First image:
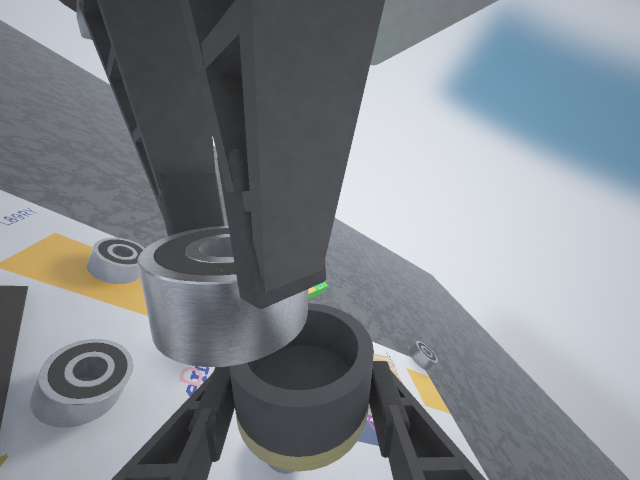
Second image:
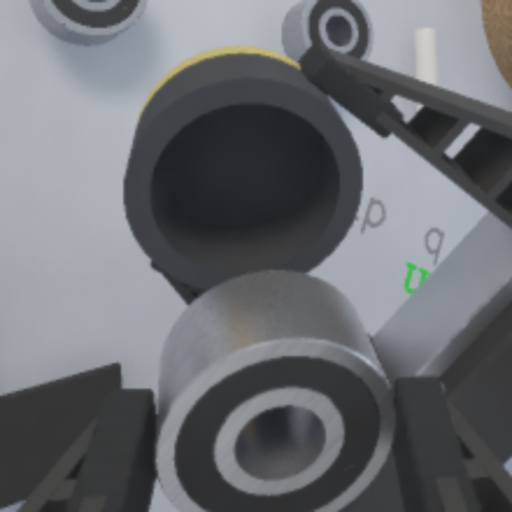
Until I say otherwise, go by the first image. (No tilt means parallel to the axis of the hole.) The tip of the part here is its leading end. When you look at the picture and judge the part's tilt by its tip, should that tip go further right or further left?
The tip should go further right.
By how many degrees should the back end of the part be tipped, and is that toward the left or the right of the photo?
2°, toward the left.
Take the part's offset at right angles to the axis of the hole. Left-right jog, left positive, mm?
-18 mm
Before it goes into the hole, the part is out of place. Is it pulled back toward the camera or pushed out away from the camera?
Pulled back
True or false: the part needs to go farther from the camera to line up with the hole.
True
